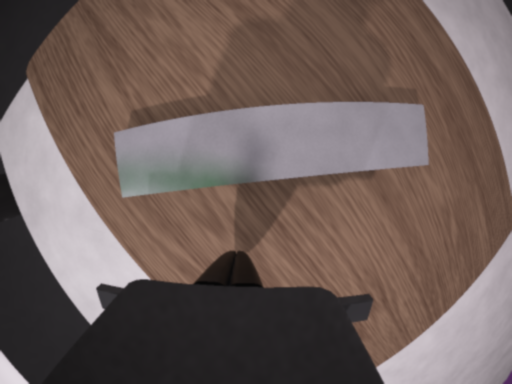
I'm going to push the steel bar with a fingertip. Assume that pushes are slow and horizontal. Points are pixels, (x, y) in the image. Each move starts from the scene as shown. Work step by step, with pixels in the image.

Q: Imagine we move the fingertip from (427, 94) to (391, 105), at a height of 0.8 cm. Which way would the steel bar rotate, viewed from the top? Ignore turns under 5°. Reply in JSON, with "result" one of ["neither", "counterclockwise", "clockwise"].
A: Center of mass: (280, 142)
The line of the push goes through the center of mass.
That leaves almost no lever to turn it.
Answer: {"result": "neither"}

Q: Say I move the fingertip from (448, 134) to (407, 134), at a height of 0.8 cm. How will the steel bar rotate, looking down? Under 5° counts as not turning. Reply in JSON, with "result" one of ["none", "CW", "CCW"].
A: Center of mass: (280, 142)
Looking along the push, its line passes 0.1 cm right of the center of mass.
That leaves almost no lever to turn it.
Answer: {"result": "none"}

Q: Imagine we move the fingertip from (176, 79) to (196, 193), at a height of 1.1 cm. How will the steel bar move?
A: Center of mass: (280, 142)
Looking along the push, its line passes 5.3 cm right of the center of mass.
Pushing on the right turns it counterclockwise.
Answer: It slides, and turns counterclockwise by about 25° (seen from above).

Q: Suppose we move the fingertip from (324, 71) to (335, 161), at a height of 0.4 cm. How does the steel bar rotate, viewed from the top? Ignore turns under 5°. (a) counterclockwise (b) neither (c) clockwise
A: Center of mass: (280, 142)
Looking along the push, its line passes 3.3 cm left of the center of mass.
Pushing on the left turns it clockwise.
Answer: c

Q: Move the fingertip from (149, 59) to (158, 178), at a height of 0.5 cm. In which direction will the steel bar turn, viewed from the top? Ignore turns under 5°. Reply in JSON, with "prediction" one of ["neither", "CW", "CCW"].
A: Center of mass: (280, 142)
Looking along the push, its line passes 7.6 cm right of the center of mass.
Pushing on the right turns it counterclockwise.
Answer: {"prediction": "CCW"}
